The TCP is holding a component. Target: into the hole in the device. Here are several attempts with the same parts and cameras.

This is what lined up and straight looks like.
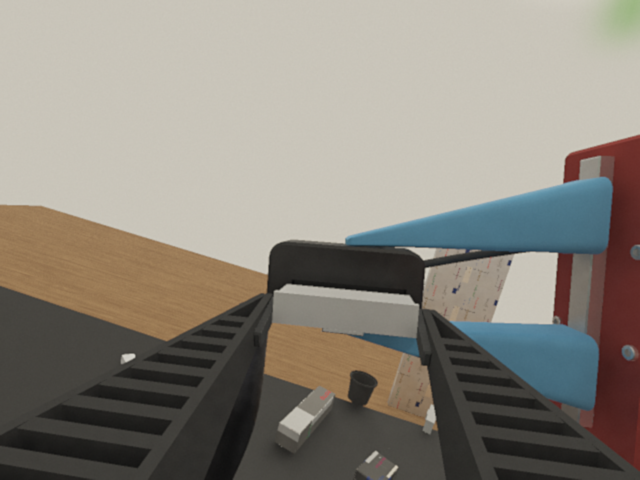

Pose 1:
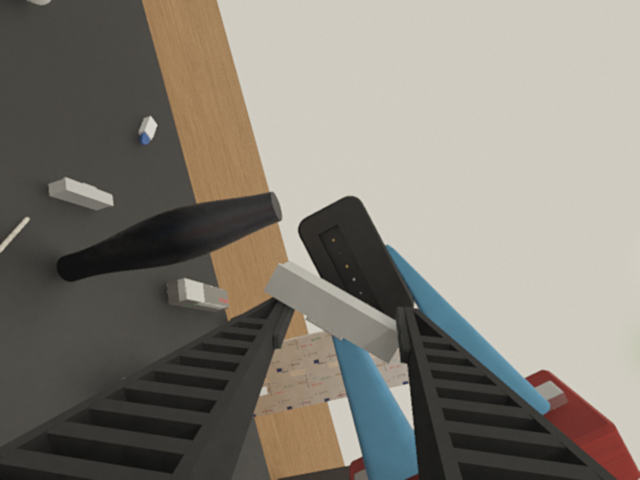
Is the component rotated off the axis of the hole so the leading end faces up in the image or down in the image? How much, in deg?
Up, 3 deg
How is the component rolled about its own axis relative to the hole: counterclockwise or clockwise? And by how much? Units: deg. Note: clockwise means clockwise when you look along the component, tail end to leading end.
Counterclockwise, 33 deg
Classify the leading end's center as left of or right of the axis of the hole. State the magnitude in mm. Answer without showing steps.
Left, 3.6 mm
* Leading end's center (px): x=336, y=301
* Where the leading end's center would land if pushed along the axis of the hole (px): x=341, y=289
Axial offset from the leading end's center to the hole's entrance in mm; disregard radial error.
Can't tell exactly when looking along the axis: about 16 to 31 mm. A look from the side would settle it.

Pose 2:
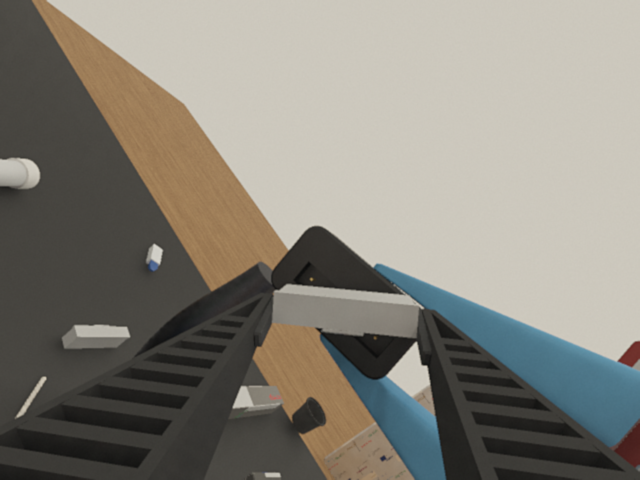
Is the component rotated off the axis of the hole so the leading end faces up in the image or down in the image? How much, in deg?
Up, 11 deg
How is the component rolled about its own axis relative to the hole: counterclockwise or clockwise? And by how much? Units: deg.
Counterclockwise, 35 deg
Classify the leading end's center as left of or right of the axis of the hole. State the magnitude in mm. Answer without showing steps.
Right, 3.4 mm
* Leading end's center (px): x=345, y=302
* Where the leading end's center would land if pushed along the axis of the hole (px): x=350, y=301
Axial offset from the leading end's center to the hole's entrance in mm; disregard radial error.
Can't tell exactly when looking along the axis: about 0 to 11 mm. A look from the side would settle it.

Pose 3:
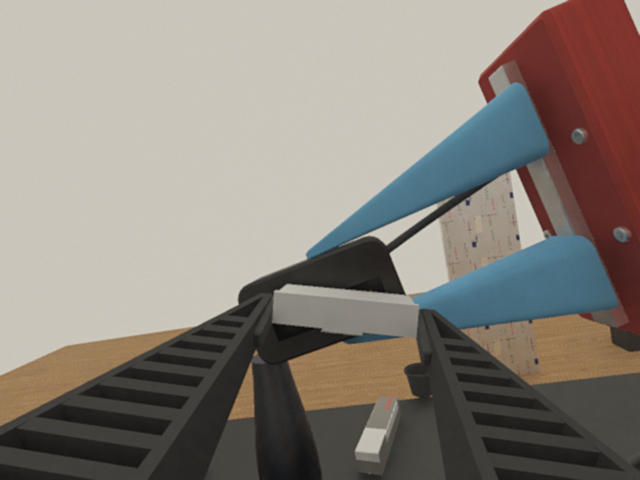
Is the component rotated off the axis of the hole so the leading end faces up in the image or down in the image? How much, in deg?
0 deg
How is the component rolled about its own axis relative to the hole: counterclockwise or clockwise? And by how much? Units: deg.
Clockwise, 26 deg
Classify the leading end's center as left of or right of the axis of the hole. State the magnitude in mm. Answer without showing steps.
Right, 6.0 mm
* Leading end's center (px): x=345, y=302
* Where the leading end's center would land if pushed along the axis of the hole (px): x=346, y=301
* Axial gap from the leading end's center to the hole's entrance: 2.6 mm

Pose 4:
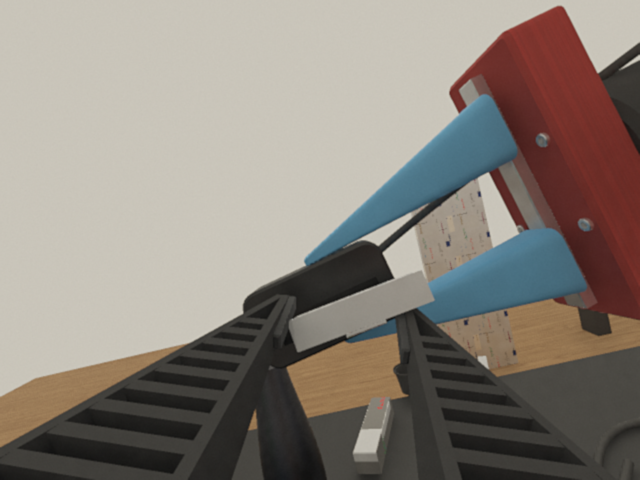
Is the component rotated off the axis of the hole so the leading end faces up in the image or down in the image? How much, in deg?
Down, 8 deg
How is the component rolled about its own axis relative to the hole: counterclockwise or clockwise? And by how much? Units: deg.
Clockwise, 4 deg
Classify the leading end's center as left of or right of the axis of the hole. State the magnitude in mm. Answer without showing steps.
Right, 9.5 mm
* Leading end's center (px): x=359, y=307
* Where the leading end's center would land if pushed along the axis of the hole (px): x=357, y=300
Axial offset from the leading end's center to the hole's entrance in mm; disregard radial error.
Can't tell exactly when looking along the axis: about 0 to 13 mm. A look from the side would settle it.

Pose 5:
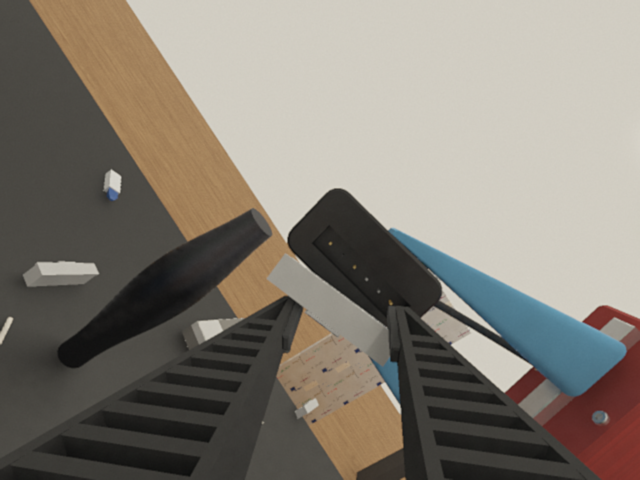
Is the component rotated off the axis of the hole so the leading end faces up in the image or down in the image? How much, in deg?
Down, 8 deg
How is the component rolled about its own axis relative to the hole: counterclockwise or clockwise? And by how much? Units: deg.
Counterclockwise, 9 deg
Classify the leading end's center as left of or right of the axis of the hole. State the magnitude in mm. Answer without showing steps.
Left, 8.6 mm
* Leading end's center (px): x=333, y=304
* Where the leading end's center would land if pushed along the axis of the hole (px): x=336, y=297
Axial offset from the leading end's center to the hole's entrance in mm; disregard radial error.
Can't tell exactly when looking along the axis: about 0 to 13 mm. A look from the side would settle it.
